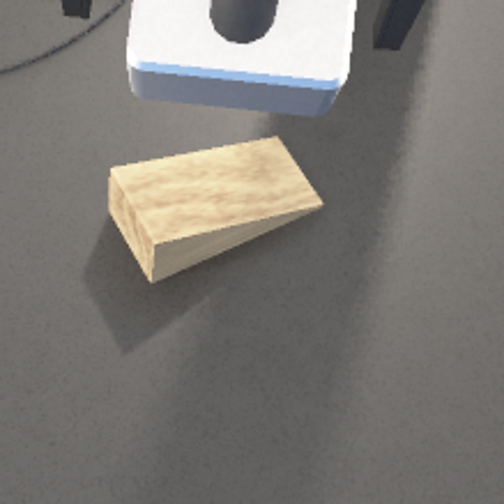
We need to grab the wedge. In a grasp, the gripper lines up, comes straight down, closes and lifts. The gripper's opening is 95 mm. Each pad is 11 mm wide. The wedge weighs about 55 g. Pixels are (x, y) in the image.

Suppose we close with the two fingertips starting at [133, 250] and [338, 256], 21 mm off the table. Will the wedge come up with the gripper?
No.
